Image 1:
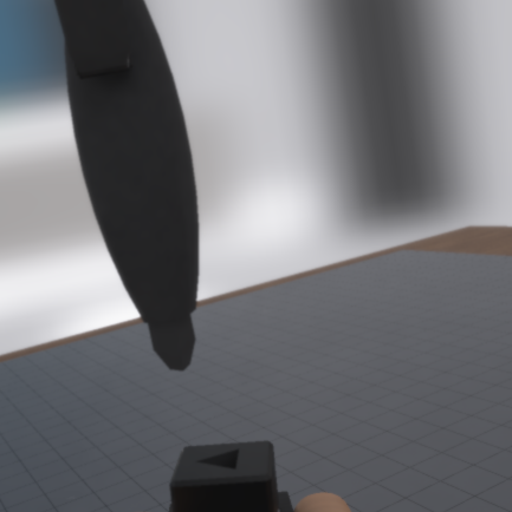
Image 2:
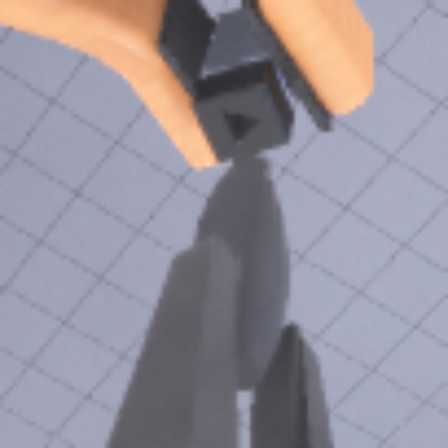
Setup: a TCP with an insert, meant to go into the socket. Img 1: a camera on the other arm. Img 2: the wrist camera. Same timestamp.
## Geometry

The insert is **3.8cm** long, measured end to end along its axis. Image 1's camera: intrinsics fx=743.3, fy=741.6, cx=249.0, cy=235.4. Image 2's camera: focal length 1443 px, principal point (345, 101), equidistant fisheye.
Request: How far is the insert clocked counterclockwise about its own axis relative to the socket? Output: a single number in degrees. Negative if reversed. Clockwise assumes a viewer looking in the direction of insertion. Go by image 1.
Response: -11.7
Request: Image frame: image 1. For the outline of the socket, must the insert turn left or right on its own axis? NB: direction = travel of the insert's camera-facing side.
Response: Right
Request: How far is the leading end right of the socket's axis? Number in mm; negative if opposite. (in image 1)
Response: -3.1
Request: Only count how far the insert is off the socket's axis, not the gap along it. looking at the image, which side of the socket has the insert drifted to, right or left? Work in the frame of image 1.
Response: left
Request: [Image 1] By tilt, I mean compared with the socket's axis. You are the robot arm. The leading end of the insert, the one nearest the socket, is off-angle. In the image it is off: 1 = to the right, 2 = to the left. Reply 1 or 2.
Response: 1
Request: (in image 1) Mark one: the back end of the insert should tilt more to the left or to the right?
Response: right
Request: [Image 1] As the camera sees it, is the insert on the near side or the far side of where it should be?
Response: the near side
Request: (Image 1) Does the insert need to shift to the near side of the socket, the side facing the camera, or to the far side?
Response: far
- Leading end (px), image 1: (181, 368)
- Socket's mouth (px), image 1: (223, 459)
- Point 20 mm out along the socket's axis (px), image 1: (202, 258)
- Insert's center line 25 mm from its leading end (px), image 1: (126, 107)
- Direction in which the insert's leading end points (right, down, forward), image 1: [0.19, 0.97, 0.12]
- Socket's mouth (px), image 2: (240, 125)
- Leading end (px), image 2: (249, 157)
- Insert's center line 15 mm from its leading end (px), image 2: (243, 231)
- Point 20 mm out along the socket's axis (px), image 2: (216, 225)
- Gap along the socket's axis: 9.8 mm
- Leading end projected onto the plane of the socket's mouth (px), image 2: (259, 110)
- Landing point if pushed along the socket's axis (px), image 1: (191, 466)
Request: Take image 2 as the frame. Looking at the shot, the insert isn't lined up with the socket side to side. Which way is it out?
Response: Right
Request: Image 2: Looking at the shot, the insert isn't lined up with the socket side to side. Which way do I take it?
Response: Left
